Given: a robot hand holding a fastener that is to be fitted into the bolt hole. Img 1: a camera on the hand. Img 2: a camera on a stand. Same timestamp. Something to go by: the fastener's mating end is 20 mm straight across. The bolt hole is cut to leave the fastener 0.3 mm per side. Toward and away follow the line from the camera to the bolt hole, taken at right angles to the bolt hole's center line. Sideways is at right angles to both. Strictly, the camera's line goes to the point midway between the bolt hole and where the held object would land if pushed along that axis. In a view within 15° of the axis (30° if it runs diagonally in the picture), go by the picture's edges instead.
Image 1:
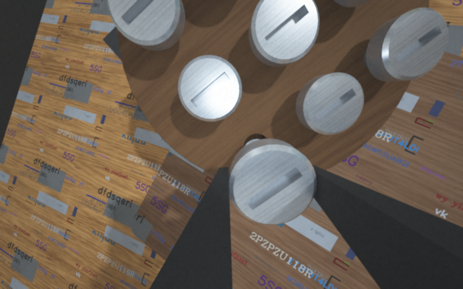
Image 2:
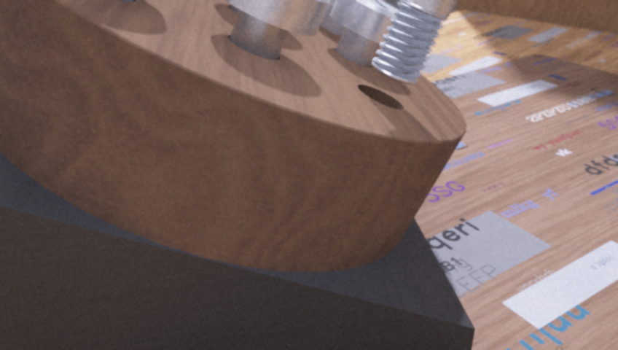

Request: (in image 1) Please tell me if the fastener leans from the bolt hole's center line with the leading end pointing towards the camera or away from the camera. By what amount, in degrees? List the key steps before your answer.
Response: Leading end at (255, 151)
50 mm back along its center line: (268, 179)
If it were straight, that would be at (272, 183)
The difference has a component of 4.8 px towards the camera
At about 1.88 px/mm, that's 4.8 / 1.88 = 2.6 mm
Its rear end leans asin(2.6 / 50) = 3° that way, so its leading end points away from the camera
Answer: Away, 3°
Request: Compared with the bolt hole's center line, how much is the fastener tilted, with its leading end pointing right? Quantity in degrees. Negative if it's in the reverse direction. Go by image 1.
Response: 1
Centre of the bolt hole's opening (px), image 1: (256, 146)
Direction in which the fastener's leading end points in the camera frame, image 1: [0.01, -0.23, 0.97]
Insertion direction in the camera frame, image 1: [-0.03, -0.26, 0.96]
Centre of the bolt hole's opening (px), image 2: (380, 96)
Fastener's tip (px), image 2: (393, 74)
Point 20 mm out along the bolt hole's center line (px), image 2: (404, 51)
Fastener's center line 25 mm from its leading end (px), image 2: (421, 12)
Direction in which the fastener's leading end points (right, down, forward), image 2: [-0.35, 0.84, 0.42]
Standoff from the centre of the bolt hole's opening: 10.8 mm
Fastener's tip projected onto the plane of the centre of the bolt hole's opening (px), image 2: (381, 98)
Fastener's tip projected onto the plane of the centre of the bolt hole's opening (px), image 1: (253, 147)
